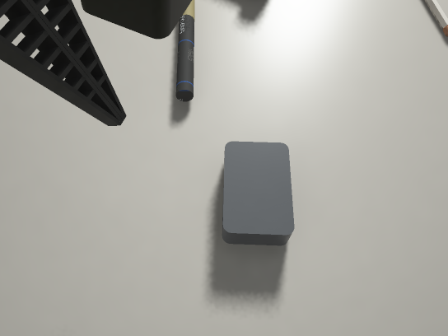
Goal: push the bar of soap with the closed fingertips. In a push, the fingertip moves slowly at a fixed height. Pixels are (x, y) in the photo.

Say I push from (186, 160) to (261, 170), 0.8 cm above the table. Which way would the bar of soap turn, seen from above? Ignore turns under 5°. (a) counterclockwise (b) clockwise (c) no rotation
b
